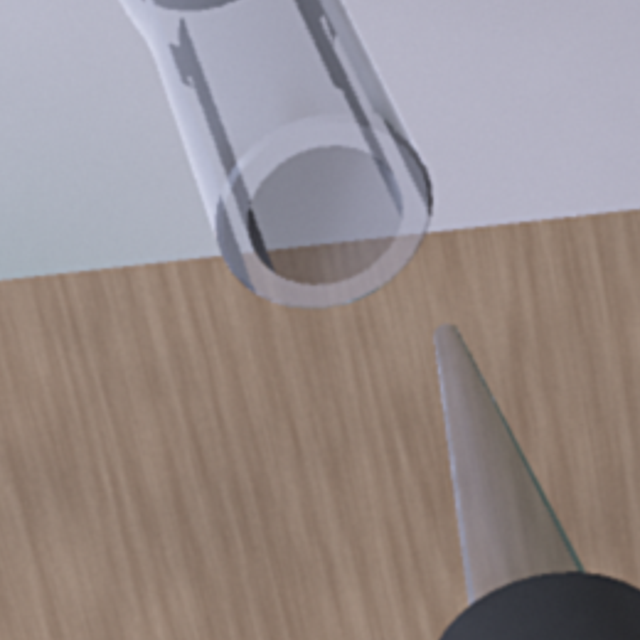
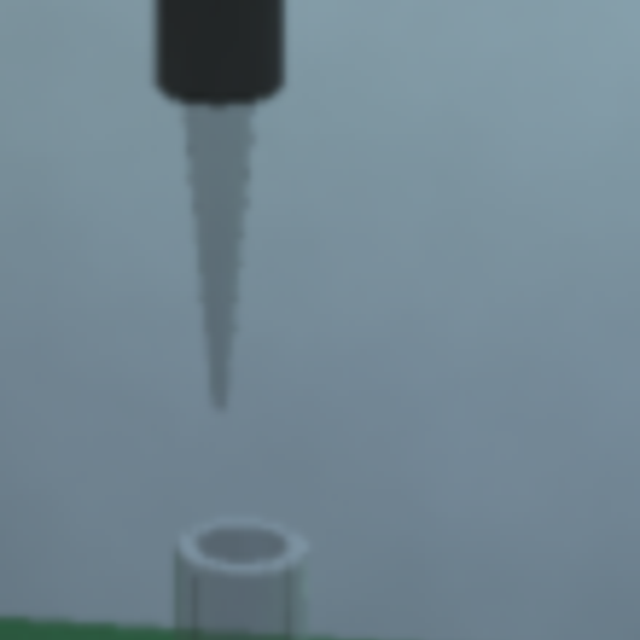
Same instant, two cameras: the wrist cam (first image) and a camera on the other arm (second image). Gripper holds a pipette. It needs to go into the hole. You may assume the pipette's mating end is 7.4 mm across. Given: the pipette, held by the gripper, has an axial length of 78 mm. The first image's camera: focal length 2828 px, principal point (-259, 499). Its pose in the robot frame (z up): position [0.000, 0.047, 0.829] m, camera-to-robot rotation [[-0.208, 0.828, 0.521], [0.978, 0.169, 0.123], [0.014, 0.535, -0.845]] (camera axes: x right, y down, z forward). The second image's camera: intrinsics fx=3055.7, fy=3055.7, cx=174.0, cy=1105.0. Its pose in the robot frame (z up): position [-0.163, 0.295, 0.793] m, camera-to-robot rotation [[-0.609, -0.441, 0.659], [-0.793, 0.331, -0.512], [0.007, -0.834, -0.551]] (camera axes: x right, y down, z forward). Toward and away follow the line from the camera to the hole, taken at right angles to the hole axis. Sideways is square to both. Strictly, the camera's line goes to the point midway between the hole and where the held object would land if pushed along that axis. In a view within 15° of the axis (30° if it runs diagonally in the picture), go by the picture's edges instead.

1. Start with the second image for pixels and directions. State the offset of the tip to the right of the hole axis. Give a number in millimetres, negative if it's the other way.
-3
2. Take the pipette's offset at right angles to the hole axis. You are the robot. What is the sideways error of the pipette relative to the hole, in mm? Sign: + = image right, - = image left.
-3 mm
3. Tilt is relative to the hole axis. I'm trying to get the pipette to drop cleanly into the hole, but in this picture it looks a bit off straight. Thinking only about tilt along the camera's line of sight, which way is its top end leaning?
Away from the camera
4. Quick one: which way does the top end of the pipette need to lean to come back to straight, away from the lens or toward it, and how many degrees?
Toward the lens, 4.2°
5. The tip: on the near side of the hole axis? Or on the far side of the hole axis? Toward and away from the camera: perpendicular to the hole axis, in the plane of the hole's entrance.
Near side
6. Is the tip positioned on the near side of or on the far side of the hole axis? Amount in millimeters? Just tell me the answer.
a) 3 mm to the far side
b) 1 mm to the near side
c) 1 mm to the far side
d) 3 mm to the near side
d
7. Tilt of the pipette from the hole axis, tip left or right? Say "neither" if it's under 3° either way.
neither
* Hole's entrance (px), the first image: (325, 216)
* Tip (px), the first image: (446, 334)
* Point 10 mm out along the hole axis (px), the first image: (355, 288)
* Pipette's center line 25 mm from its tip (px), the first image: (526, 585)
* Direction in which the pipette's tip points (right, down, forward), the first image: [0.03, -0.58, 0.81]
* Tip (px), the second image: (219, 409)
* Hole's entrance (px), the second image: (241, 544)
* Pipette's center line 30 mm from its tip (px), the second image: (219, 107)
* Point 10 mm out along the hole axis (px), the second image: (243, 455)
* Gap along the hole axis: 16 mm
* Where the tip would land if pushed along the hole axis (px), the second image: (217, 557)
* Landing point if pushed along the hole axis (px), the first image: (390, 213)
